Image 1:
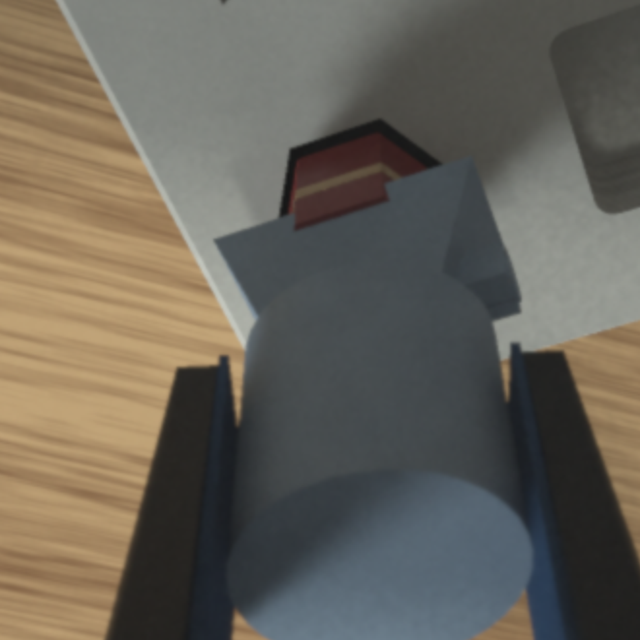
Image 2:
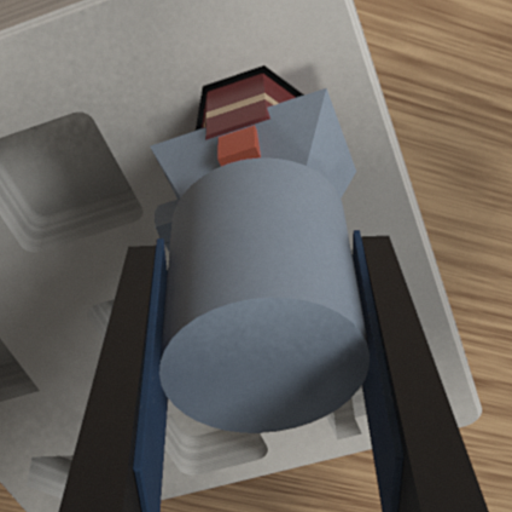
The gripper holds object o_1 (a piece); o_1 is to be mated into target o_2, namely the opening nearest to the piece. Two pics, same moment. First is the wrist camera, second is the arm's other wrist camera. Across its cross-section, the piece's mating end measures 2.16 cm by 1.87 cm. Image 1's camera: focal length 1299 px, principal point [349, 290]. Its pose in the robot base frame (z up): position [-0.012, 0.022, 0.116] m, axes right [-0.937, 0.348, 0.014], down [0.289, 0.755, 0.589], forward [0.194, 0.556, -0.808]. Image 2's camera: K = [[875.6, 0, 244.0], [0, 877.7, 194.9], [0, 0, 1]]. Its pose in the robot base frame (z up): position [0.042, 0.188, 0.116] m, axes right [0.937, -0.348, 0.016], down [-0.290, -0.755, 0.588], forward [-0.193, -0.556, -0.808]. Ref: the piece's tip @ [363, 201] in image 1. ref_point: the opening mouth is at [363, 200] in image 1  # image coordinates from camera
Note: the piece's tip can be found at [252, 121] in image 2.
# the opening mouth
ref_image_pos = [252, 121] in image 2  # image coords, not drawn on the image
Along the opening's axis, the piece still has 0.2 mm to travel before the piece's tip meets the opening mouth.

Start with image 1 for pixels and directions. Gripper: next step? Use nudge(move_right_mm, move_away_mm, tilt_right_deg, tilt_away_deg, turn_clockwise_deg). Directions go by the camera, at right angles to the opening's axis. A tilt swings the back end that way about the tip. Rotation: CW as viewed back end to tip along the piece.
nudge(0.0, -0.1, 0, 0, 0)
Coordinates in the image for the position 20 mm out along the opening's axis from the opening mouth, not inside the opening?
[367, 291]
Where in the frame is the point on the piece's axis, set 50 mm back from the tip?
[374, 475]
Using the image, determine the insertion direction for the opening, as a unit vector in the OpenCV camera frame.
[-0.01, -0.59, 0.81]
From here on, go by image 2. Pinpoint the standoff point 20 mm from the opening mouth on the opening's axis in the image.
[255, 182]
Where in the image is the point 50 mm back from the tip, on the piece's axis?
[261, 304]
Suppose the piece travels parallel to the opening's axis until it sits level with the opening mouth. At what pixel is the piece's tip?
[252, 121]
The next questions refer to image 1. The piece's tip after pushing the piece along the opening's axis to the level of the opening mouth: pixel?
[363, 201]
